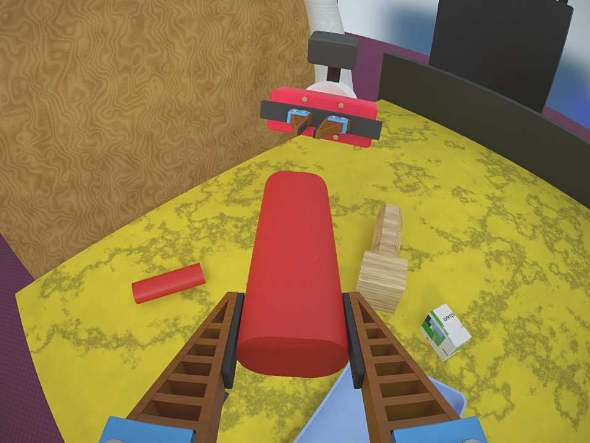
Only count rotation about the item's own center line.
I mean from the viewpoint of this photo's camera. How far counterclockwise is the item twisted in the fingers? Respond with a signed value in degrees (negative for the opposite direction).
-5
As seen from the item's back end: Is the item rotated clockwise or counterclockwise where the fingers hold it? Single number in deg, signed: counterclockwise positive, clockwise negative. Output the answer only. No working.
-5
